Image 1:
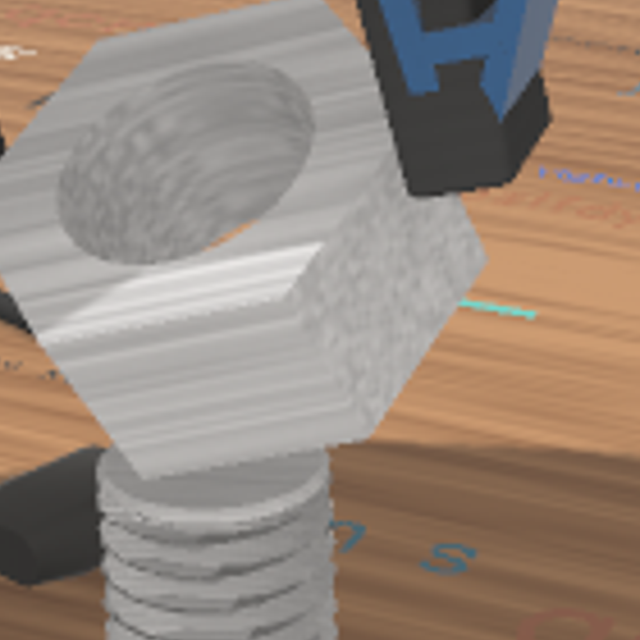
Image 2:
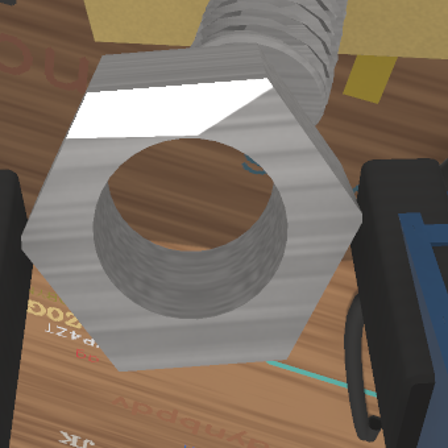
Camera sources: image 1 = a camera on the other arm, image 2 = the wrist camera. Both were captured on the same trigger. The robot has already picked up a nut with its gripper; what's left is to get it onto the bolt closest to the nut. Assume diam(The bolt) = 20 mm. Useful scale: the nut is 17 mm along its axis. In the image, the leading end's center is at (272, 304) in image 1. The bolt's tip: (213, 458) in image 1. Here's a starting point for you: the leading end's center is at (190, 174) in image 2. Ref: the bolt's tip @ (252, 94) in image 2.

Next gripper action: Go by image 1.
Swing the nut's rear end 21° to the right and 24° away from the viewer, pivoting on its leading end. Move the nut 5.3 mm to the left. Then guide it straight on.

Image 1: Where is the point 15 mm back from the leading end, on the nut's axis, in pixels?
(195, 177)

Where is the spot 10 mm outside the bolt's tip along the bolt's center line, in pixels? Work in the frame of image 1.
(208, 349)

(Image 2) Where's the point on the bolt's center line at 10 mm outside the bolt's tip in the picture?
(237, 149)

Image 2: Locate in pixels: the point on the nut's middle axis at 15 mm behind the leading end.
(190, 223)

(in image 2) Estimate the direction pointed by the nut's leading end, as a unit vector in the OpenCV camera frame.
[0.01, -0.23, 0.97]

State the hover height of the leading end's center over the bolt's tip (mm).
13.8 mm

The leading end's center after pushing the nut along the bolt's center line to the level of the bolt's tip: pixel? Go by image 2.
(215, 97)

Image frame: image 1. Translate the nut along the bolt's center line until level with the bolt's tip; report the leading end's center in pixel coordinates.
(278, 456)
